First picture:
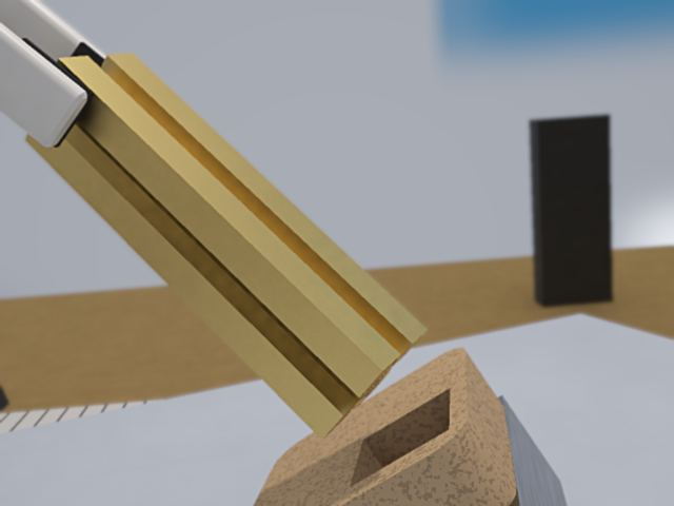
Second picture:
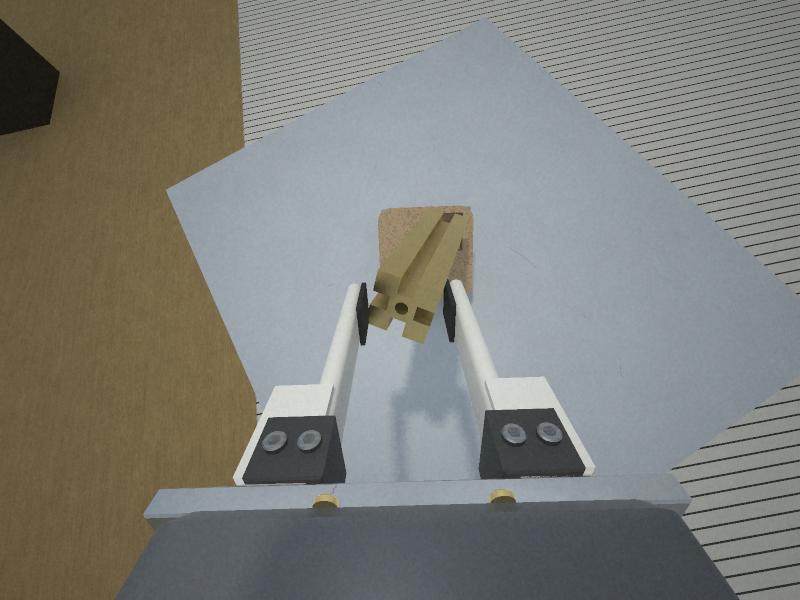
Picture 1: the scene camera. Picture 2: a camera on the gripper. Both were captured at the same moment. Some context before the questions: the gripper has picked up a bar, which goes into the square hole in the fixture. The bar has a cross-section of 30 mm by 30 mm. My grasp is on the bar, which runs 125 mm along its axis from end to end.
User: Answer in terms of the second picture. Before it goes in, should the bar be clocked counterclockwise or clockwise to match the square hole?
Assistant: counterclockwise
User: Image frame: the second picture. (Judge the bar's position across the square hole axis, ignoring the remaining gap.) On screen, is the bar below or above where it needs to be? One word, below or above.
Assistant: above
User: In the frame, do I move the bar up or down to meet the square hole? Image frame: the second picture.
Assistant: down
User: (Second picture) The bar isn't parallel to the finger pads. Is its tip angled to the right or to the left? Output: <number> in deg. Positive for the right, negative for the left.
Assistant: 16
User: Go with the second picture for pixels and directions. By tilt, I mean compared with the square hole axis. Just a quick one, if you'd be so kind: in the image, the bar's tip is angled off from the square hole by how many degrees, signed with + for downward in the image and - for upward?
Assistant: -16°
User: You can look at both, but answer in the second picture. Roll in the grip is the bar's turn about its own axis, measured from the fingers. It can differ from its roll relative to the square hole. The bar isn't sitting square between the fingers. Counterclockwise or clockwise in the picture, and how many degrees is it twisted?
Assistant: Clockwise, 17°
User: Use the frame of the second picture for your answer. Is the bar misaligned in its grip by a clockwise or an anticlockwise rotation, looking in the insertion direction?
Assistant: Clockwise
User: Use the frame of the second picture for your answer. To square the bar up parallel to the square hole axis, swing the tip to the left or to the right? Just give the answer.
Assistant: left
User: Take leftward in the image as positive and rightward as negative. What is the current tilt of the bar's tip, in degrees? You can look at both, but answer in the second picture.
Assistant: -11°
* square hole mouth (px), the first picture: (402, 434)
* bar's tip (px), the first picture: (376, 383)
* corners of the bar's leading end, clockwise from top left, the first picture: (382, 370), (427, 329), (370, 394), (321, 440)
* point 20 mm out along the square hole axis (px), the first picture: (361, 375)
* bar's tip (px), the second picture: (444, 230)
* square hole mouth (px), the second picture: (443, 232)
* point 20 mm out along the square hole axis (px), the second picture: (444, 232)
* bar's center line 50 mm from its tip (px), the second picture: (431, 252)
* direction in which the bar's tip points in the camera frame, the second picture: [0.27, -0.47, 0.84]
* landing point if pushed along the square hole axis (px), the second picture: (443, 229)
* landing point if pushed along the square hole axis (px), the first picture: (408, 430)
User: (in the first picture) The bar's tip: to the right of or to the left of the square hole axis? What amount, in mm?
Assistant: right, 2.0 mm
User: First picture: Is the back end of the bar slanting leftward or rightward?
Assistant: It slants leftward.
